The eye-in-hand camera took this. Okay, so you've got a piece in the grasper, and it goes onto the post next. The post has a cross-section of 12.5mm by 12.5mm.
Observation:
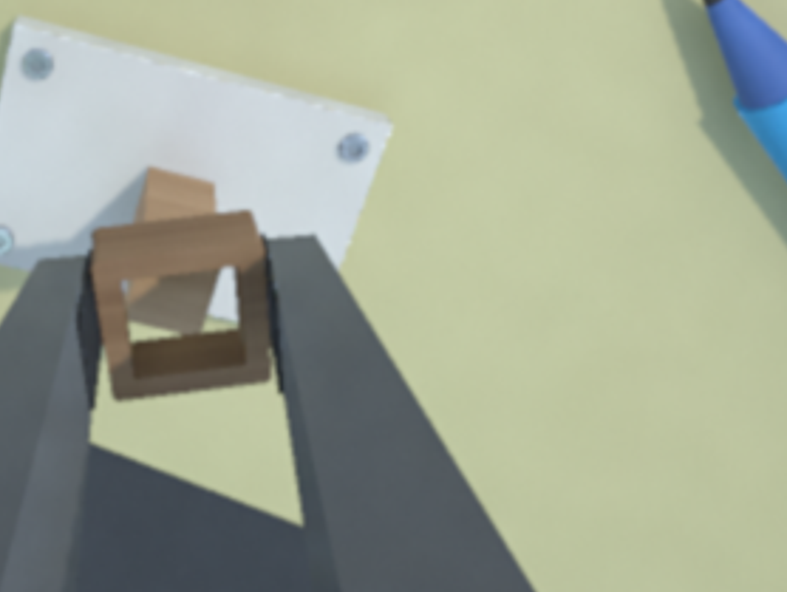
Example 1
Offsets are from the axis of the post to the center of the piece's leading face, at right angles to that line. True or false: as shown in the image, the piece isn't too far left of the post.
True
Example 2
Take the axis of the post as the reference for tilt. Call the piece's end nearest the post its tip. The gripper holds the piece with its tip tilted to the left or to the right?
The tip is tilted to the left.
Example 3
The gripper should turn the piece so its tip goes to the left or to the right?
So the tip goes to the right.
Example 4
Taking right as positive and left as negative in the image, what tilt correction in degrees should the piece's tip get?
5°
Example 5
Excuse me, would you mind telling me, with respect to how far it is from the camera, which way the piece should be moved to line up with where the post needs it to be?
Farther from the camera
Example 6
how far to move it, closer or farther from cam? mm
farther, 7 mm
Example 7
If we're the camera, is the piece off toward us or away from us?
toward us
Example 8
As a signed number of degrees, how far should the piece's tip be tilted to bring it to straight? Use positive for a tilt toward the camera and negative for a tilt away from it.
-4°
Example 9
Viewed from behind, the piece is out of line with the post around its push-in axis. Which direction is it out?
Counterclockwise
